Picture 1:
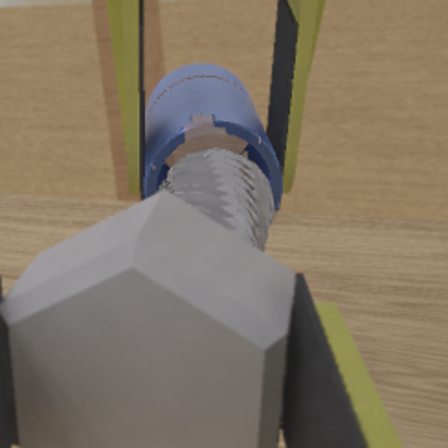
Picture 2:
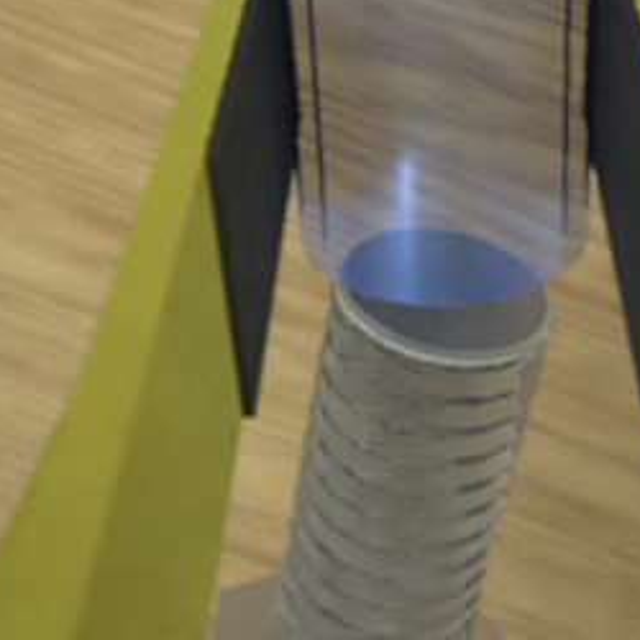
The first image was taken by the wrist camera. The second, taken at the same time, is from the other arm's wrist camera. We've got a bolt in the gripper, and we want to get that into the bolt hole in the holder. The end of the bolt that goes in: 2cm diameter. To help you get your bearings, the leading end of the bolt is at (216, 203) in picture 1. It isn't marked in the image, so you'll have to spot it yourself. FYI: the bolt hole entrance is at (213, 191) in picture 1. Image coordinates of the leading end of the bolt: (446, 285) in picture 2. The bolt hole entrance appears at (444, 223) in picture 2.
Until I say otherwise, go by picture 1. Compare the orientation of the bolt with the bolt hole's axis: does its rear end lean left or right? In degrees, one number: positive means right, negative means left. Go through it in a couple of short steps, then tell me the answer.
Leading end at (216, 203)
50 mm back along its center line: (160, 338)
If it were straight, that would be at (244, 345)
The difference has a component of 81.1 px left
At about 8.2 px/mm, that's 81.1 / 8.2 = 9.9 mm
Its rear end leans asin(9.9 / 50) = 11° that way, so its leading end points right
=> -11
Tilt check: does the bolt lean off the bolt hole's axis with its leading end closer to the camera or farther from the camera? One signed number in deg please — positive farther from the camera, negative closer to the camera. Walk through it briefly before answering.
Leading end at (216, 203)
50 mm back along its center line: (160, 338)
If it were straight, that would be at (244, 345)
The difference has a component of 20.0 px closer to the camera
At about 7.2 px/mm, that's 20.0 / 7.2 = 2.8 mm
Its rear end leans asin(2.8 / 50) = 3° that way, so its leading end points farther from the camera
=> 3
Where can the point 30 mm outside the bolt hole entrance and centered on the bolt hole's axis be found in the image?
(227, 259)
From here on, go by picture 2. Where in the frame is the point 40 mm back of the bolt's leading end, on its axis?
(371, 624)
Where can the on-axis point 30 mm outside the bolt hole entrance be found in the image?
(451, 498)
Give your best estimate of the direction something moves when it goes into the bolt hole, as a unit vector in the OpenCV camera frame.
[-0.02, -0.93, -0.37]
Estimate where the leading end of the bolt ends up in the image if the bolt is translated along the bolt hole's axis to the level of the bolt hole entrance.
(444, 223)
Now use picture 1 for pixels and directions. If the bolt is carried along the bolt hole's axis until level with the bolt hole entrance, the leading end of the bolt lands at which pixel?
(213, 191)
